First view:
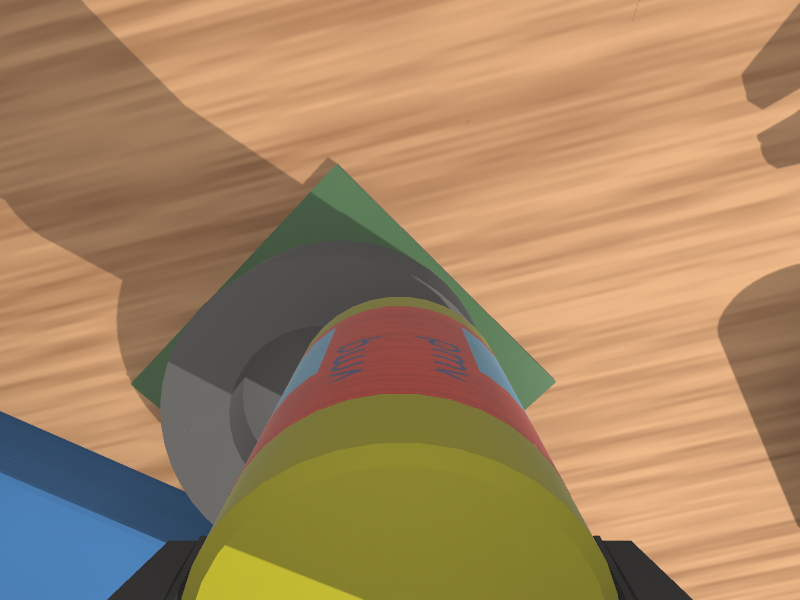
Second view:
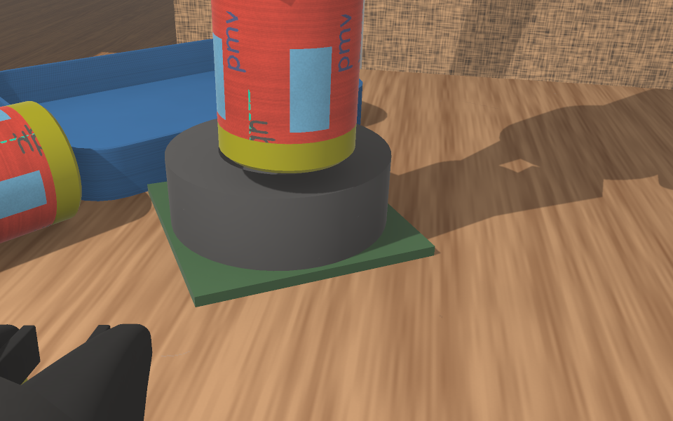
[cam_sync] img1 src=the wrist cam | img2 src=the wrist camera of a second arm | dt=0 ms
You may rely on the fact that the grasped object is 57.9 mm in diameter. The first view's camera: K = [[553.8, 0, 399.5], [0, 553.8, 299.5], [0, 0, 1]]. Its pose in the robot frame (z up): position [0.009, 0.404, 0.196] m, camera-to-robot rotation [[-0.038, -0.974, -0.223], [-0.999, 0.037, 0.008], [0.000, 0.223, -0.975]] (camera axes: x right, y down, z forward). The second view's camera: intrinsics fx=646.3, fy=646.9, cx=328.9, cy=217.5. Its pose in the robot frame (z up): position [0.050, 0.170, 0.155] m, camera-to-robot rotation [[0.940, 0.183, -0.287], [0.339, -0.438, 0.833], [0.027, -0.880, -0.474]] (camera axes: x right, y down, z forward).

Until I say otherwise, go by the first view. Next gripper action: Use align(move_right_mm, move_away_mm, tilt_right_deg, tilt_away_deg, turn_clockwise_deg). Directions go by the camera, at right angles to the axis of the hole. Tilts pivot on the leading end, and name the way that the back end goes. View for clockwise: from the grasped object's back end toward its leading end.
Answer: align(-19.5, 16.0, 0, 0, 0)
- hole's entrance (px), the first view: [327, 420]
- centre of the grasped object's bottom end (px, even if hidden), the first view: [399, 395]
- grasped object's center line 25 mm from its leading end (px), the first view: [399, 435]
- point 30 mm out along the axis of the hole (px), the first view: [312, 471]
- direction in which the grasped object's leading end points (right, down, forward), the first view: [0.00, -0.22, 0.98]
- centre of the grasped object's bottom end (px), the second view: [287, 146]
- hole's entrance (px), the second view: [283, 147]
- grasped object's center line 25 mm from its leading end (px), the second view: [287, 90]
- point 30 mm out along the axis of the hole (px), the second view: [282, 85]
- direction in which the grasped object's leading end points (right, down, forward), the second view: [-0.03, 0.88, 0.48]
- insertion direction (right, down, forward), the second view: [-0.03, 0.88, 0.47]
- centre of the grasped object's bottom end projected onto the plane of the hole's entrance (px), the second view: [287, 169]
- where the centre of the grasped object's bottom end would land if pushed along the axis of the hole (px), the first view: [399, 381]
